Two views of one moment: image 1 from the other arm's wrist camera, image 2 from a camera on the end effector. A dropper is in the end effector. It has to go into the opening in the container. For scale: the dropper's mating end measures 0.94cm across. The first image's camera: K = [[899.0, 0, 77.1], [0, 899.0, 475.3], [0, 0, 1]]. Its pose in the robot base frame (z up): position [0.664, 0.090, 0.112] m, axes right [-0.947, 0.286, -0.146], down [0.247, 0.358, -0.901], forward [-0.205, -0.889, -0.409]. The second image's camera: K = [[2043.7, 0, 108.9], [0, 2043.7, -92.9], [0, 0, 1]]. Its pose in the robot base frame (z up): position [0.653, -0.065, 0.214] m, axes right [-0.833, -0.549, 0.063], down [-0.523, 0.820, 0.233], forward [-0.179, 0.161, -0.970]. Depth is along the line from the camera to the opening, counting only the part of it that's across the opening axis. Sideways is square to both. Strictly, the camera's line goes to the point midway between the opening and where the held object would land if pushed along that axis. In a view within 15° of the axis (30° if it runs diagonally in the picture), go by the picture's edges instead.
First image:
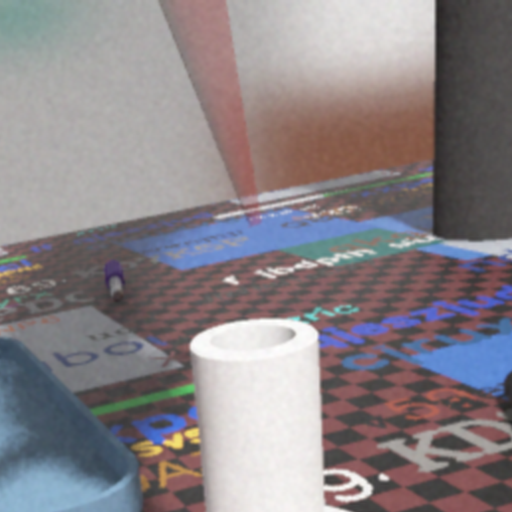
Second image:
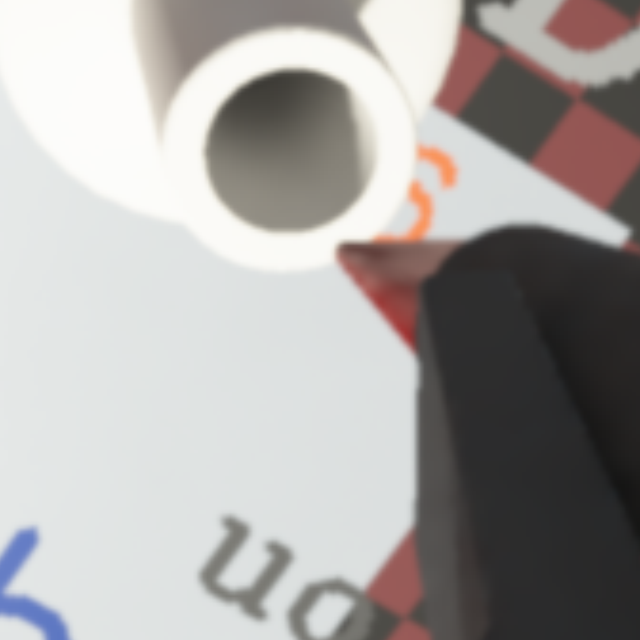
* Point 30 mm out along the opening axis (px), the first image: (238, 131)
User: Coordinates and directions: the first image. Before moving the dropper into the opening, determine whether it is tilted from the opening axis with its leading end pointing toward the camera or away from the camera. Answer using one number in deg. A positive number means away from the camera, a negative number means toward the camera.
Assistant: -12
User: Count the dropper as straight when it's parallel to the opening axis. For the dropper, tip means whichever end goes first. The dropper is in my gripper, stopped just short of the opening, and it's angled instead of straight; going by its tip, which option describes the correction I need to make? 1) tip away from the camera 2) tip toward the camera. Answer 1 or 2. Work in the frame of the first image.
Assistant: 1
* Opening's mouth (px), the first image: (252, 337)
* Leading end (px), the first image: (255, 224)
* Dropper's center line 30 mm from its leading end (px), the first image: (197, 15)
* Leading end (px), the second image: (346, 253)
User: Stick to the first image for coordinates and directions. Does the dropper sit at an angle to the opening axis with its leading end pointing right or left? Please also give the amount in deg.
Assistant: Right, 12 degrees
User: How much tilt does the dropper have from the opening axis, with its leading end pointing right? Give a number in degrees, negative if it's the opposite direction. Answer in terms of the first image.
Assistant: 12
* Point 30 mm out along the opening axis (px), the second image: (365, 324)
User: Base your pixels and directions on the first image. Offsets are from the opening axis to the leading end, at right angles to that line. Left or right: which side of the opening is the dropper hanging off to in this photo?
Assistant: right
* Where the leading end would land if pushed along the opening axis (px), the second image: (307, 164)
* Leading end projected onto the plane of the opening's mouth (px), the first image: (262, 335)
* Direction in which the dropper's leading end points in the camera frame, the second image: [-0.13, 0.05, 0.99]
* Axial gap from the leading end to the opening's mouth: 17 mm
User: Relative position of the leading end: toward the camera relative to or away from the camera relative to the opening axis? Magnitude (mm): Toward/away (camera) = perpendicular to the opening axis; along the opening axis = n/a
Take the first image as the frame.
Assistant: Away, 1 mm
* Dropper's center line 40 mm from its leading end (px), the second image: (554, 351)
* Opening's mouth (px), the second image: (291, 151)
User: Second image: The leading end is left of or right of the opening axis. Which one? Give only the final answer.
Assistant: Right
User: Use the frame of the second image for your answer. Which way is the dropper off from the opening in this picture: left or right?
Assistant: right
